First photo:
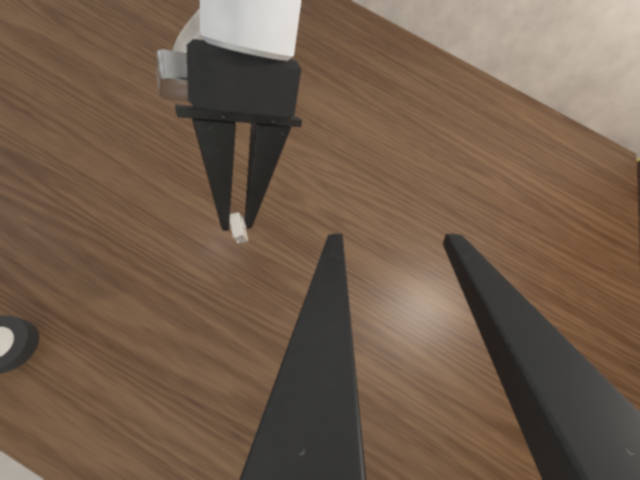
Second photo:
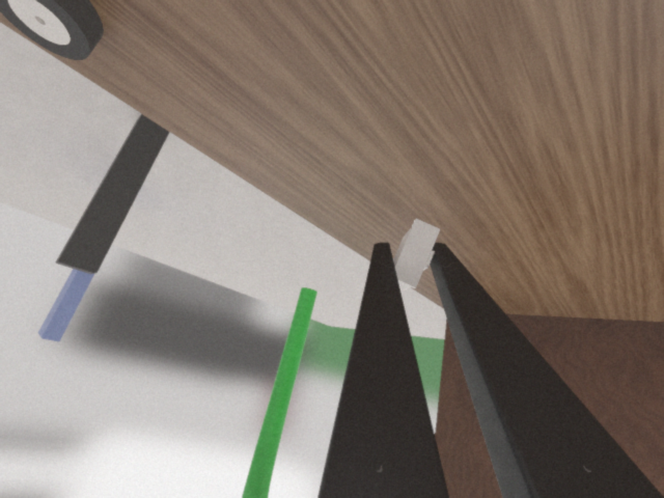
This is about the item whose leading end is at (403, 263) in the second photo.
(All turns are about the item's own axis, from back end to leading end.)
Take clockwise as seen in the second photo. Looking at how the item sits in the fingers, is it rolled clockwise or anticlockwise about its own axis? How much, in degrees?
Clockwise, 25°
